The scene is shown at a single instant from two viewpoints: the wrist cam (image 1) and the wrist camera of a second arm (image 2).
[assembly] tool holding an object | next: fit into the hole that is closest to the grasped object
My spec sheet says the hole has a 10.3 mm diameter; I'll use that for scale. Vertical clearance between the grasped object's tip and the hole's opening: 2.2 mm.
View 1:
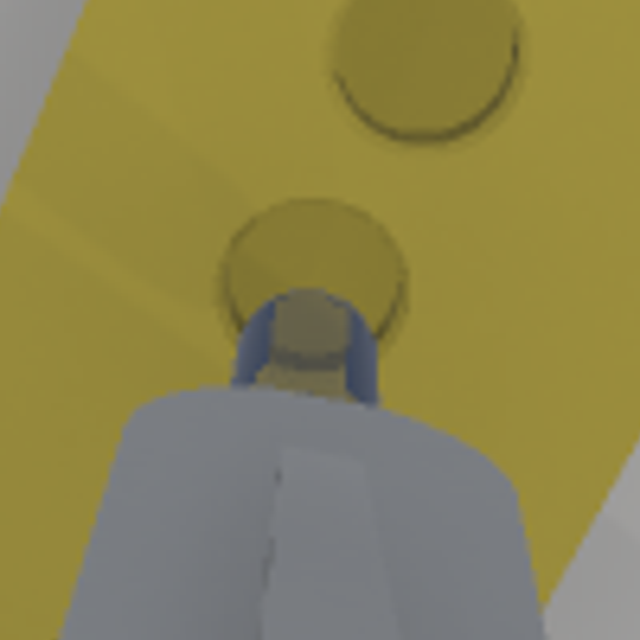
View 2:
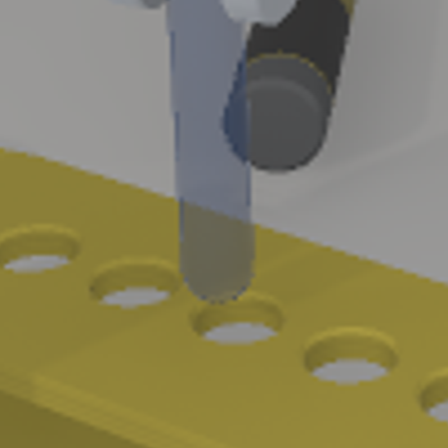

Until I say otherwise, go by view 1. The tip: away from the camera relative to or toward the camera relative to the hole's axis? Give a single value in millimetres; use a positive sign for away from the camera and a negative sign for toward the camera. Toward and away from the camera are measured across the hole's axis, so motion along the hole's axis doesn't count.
2.3
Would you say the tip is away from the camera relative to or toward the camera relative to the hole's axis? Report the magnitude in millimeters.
2.3 mm away
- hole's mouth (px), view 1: (312, 292)
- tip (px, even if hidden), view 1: (308, 340)
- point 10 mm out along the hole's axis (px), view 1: (308, 344)
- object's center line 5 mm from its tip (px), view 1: (306, 367)
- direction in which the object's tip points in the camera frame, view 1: [0.10, -0.35, 0.93]
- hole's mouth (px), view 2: (239, 316)
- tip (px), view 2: (219, 297)
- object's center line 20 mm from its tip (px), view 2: (211, 140)
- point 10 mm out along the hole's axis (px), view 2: (235, 239)
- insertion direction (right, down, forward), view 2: [-0.01, 0.90, 0.44]
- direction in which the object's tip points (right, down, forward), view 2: [-0.01, 0.90, 0.44]
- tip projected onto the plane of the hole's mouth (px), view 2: (219, 314)
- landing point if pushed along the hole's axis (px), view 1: (308, 329)
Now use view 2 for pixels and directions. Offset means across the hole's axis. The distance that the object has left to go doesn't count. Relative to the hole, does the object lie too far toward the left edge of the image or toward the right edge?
It lies too far toward the left edge.
